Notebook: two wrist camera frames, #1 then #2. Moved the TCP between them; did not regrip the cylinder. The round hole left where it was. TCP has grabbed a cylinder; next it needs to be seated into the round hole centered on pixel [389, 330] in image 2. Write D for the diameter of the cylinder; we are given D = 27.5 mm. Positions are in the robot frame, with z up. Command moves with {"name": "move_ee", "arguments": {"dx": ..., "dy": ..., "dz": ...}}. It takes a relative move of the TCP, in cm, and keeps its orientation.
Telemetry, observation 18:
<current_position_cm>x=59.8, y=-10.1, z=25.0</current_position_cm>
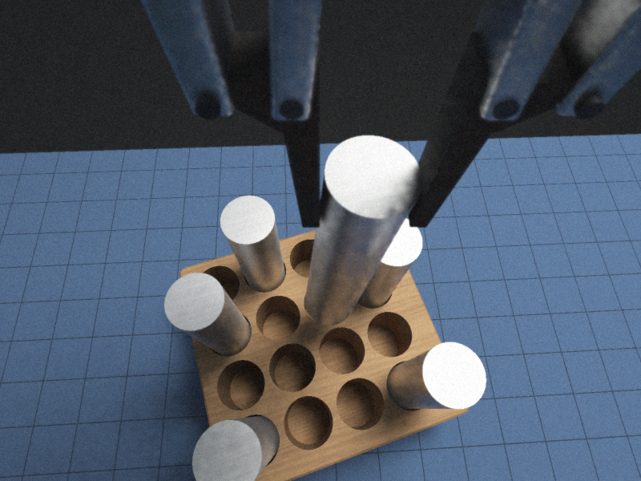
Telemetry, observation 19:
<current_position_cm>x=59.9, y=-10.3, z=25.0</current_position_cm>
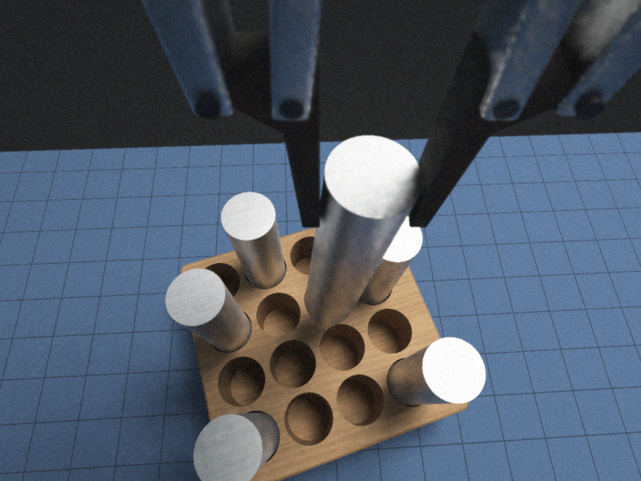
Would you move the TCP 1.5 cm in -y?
{"name": "move_ee", "arguments": {"dx": 0.0, "dy": -1.5, "dz": 0.0}}
